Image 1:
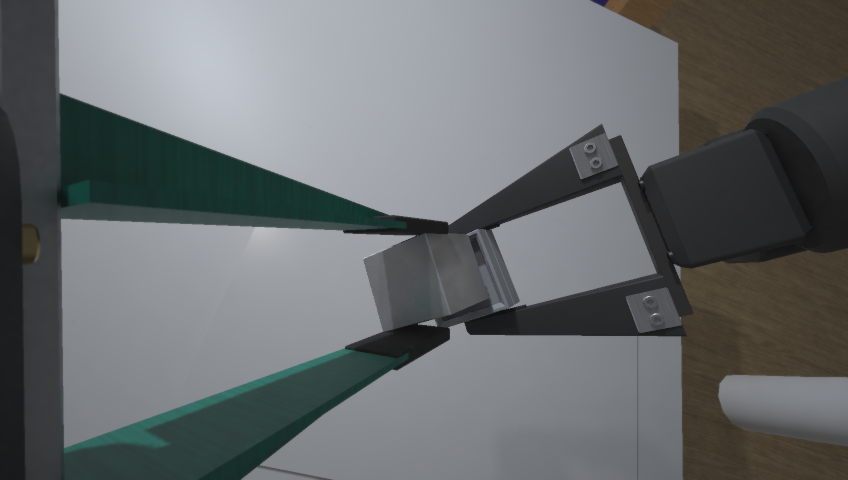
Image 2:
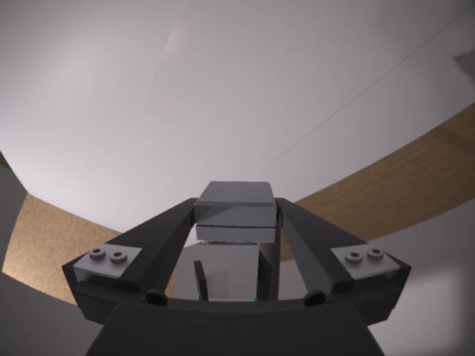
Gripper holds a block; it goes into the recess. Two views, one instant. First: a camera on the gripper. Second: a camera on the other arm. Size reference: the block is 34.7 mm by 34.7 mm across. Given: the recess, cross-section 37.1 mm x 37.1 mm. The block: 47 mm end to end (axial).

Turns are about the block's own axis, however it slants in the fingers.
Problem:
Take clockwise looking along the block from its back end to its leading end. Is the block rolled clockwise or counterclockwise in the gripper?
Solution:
counterclockwise

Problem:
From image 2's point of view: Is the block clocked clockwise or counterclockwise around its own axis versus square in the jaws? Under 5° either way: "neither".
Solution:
clockwise

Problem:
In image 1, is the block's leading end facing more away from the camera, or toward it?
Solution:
away
